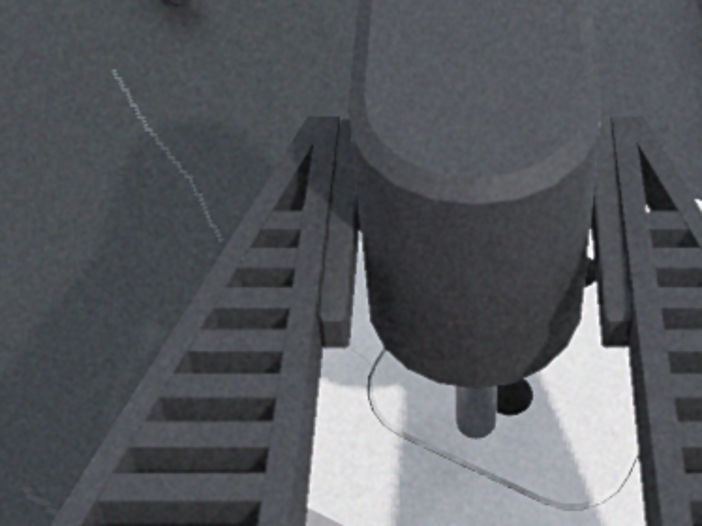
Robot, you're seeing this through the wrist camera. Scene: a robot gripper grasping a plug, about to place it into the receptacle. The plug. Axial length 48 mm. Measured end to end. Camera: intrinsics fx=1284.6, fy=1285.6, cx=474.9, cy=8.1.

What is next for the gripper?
Roll the plug 27° clockwise, as seen from its top. Shift the plug 8 mm right and 4 mm farther from the camera. Then slide it straight in.
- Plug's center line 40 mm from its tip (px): (475, 103)
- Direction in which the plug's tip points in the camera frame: [0.00, 0.74, 0.68]
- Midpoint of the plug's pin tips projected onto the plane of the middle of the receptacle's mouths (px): (476, 359)
